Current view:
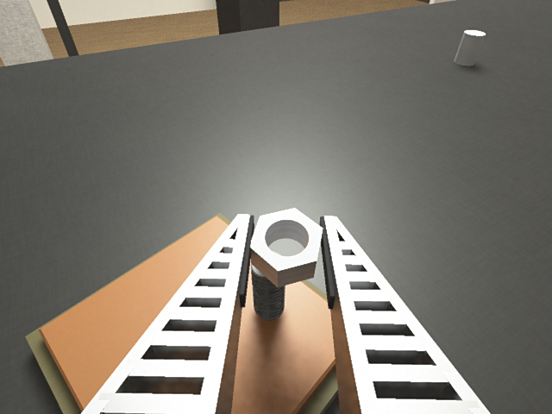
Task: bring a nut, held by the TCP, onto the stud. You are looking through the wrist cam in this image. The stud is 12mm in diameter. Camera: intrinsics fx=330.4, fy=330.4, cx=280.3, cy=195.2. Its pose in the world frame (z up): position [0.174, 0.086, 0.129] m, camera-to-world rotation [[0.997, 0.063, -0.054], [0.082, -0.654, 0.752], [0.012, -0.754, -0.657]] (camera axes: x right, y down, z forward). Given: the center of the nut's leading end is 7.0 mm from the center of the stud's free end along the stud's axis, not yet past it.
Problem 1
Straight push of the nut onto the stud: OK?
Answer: No. Swing the nut's back end 7.8° further from the camera, pivoting on its leading end. Shift the nut 5.7 mm to the left and 2.2 mm further from the camera. Then guide it straight on.
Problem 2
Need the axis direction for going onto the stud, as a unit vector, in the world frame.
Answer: [0.00, 0.00, -1.00]
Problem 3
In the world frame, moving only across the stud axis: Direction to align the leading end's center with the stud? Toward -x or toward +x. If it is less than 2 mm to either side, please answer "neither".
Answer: -x
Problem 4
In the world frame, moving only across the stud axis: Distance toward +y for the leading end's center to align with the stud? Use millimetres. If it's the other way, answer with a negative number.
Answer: 1.7
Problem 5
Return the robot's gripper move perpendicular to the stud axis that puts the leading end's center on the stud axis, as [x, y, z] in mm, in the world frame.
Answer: [-5.8, 1.7, 0.0]
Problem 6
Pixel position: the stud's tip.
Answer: [268, 263]
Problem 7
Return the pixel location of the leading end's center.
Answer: [286, 255]
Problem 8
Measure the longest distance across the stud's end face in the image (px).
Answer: 35
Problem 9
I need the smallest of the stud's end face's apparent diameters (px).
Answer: 28
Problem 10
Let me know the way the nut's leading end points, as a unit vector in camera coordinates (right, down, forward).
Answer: [-0.01, 0.66, 0.75]
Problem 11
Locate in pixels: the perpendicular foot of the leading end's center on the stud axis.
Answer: [268, 249]
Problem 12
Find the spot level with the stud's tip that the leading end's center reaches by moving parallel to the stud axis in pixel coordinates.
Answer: [285, 269]
